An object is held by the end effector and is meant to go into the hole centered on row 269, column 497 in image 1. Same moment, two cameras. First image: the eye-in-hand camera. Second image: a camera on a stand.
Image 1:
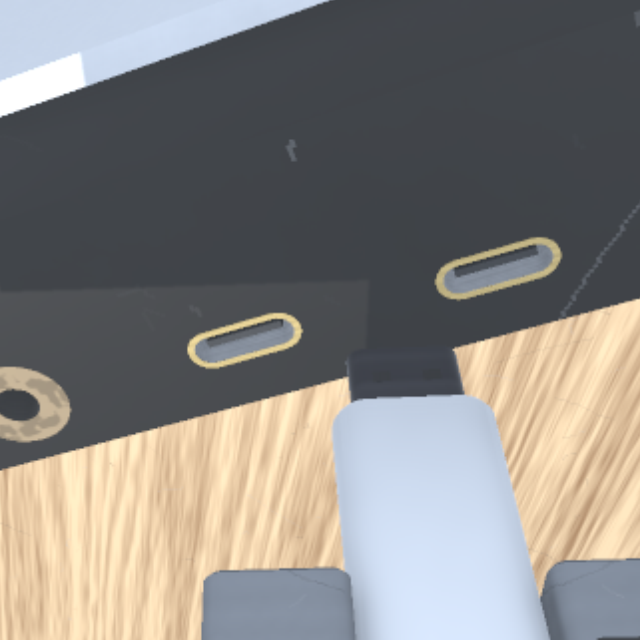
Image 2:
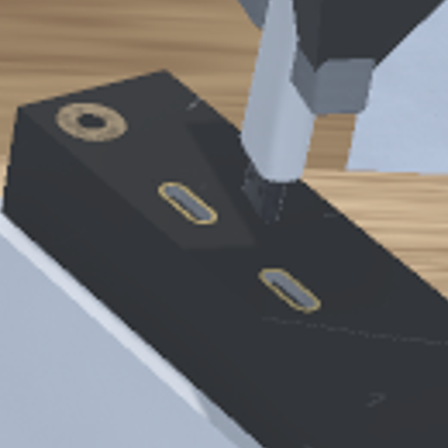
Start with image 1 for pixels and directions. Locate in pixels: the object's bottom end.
x=400, y=357

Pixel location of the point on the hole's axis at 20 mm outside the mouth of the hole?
x=546, y=457

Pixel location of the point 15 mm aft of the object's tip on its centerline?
x=426, y=509

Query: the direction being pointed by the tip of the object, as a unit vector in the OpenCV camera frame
[-0.02, -0.69, 0.72]

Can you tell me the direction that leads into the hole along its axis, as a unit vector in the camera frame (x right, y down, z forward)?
[-0.01, -0.70, 0.71]

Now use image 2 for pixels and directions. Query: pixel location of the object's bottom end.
x=260, y=205

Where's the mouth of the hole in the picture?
x=289, y=289

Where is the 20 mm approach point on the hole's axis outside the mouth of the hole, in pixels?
x=317, y=155

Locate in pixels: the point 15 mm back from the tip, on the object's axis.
x=282, y=104

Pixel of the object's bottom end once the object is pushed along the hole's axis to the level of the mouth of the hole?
x=250, y=254

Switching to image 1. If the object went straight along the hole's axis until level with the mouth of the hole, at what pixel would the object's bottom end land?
x=391, y=295

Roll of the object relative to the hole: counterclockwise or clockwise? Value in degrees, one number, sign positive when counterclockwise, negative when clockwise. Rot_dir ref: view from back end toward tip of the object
-18

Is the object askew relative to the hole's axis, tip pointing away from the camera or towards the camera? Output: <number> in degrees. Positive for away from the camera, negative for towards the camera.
1

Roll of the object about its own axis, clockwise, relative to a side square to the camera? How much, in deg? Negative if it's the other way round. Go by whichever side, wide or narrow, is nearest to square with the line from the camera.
10

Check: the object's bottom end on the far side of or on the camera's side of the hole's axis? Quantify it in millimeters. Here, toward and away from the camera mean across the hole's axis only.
0.3 mm to the far side

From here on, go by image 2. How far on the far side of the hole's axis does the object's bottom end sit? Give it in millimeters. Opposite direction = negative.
6.4
